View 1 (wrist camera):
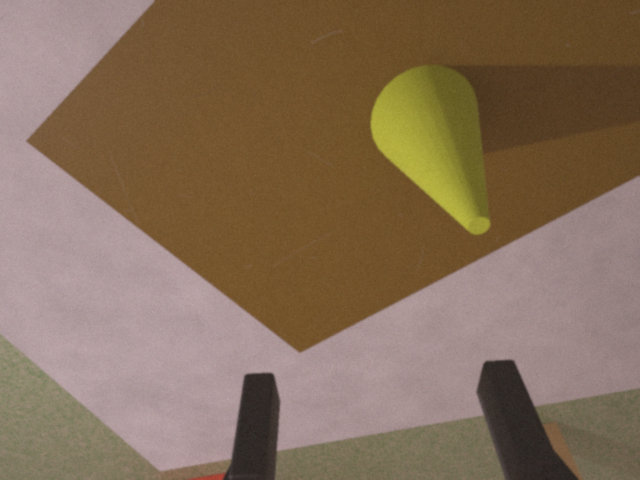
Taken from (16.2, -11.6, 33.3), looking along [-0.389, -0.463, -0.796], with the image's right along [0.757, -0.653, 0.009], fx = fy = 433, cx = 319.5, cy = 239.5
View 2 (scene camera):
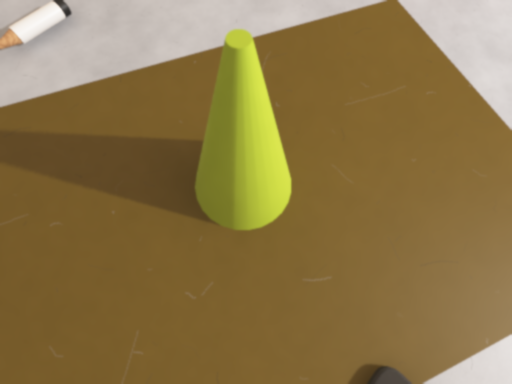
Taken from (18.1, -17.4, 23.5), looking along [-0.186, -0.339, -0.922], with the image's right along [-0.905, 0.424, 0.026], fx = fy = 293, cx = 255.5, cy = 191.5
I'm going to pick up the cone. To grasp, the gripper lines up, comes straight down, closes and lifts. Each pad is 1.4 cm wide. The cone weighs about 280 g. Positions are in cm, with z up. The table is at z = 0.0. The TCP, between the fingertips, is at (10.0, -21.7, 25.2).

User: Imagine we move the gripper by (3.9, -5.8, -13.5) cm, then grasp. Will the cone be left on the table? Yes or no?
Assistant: No

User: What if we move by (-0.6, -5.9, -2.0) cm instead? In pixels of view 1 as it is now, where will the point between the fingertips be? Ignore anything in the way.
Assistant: (442, 410)

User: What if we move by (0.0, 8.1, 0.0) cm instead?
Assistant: (165, 222)

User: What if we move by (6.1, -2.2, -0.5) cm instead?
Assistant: (590, 319)

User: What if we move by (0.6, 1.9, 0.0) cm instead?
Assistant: (356, 344)

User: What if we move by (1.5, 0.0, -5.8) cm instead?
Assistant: (391, 243)

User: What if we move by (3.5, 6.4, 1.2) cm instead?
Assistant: (336, 215)

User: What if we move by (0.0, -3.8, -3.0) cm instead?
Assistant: (423, 360)

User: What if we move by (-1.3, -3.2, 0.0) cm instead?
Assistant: (400, 437)
